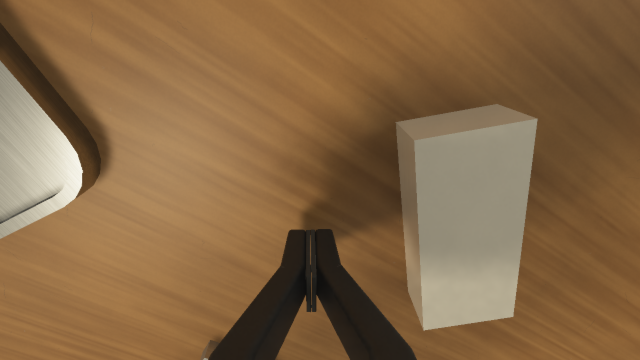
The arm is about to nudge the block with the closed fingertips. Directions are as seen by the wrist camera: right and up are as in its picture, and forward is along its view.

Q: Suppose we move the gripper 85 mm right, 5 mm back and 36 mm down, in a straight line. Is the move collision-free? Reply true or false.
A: false

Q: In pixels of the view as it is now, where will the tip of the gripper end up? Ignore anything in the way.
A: (481, 320)

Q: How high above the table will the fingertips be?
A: 35 mm

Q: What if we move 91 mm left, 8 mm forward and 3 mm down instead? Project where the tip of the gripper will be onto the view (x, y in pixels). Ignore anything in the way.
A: (142, 248)
